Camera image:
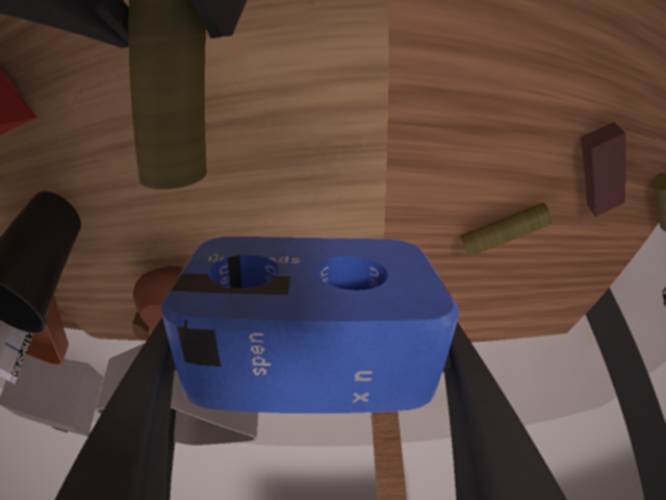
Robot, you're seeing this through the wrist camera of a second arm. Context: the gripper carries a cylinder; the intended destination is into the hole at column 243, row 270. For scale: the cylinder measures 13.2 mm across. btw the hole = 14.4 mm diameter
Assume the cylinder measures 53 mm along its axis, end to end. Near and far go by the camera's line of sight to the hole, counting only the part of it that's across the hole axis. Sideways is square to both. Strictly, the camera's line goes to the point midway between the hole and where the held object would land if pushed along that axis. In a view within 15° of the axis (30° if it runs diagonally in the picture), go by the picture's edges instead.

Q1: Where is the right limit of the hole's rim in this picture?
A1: (278, 266)

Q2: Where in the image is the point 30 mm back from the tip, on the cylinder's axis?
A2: (168, 10)

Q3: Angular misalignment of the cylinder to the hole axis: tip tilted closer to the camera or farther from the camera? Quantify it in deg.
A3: Farther, 10.2 degrees

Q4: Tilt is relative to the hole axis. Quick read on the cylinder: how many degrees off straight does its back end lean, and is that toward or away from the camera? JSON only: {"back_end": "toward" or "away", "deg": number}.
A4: {"back_end": "toward", "deg": 10.2}

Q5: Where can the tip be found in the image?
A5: (173, 174)

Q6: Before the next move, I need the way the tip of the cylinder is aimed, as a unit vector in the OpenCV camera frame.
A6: [-0.11, 0.82, 0.55]

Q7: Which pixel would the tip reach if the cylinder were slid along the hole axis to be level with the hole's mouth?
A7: (184, 268)

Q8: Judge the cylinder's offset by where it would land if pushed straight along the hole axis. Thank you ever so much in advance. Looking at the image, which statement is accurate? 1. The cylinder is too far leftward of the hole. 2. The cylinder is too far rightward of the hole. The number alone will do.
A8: 1

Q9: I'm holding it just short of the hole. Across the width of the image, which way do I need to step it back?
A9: To the right.
